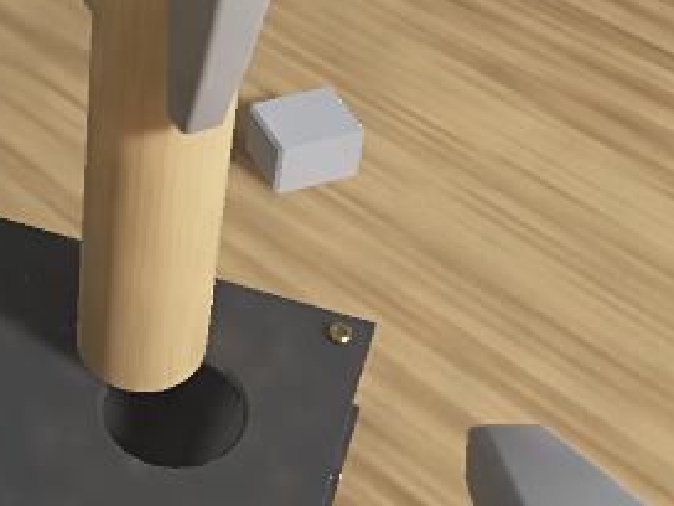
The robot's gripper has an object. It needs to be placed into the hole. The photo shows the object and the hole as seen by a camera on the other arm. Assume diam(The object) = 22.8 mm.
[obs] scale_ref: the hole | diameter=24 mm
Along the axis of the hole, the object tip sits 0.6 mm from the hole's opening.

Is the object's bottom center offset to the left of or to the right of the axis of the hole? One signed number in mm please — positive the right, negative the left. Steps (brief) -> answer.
Bottom at (141, 339), hole at (173, 405)
Gap along the axis ≈ 0.6 mm
Pushed straight in, it lands at (141, 341)
Its miss has a component of 36.1 px to the left
Scale that way ≈ 5.8 px/mm
Offset = 36.1 / 5.8 = 6.2 mm
Answer: -6.2
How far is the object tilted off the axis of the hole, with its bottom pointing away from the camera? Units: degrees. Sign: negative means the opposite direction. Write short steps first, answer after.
If it were straight, the object would be seen about 42° from end-on
It's seen about 40° from end-on
Its back end leans 42 - 40 = 2° nearer to the camera, so its bottom points further from the camera
Answer: 2
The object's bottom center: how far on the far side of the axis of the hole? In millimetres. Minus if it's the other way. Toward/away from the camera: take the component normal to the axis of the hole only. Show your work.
Bottom at (141, 339), hole at (173, 405)
Gap along the axis ≈ 0.6 mm
Pushed straight in, it lands at (141, 341)
Its miss has a component of 61.5 px further from the camera
Scale that way ≈ 4.52 px/mm
Offset = 61.5 / 4.52 = 13.6 mm
Answer: 13.6
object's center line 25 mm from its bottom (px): (150, 239)
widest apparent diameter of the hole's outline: 142 px
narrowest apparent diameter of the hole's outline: 112 px
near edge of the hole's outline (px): (169, 464)
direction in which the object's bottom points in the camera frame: [-0.07, 0.80, 0.59]
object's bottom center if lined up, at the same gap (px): (173, 403)
